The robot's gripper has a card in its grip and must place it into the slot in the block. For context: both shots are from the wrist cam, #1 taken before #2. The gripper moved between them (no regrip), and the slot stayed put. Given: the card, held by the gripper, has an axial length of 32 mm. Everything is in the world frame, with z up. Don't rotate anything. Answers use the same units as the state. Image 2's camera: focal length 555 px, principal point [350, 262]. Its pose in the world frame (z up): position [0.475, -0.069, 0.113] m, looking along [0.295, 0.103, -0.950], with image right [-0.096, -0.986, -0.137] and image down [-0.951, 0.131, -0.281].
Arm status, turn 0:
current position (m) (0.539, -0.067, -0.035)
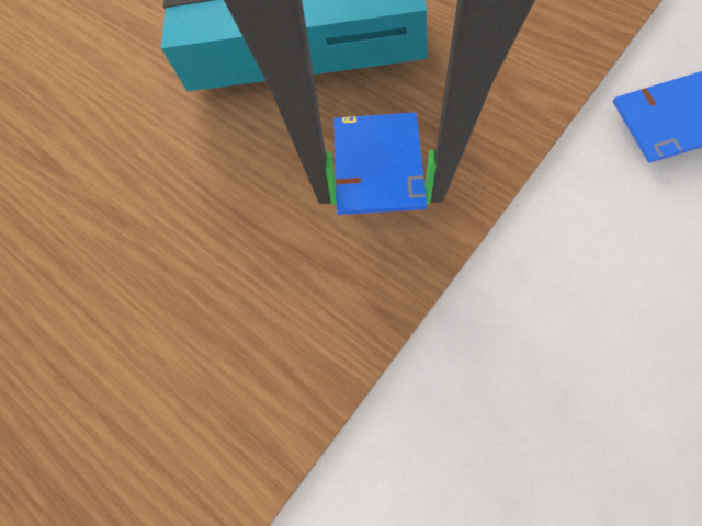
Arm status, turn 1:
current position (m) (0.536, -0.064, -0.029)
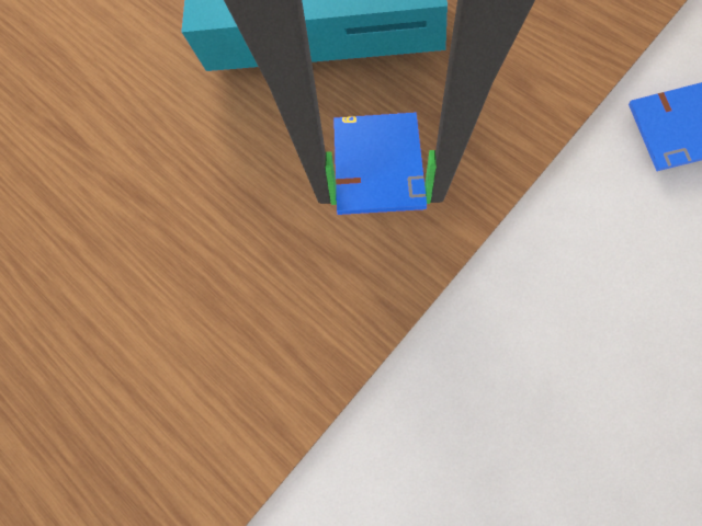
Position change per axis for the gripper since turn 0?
(-0.003, 0.003, 0.006)
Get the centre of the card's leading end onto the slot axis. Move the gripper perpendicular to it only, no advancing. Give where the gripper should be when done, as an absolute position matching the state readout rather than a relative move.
(0.536, -0.068, -0.028)
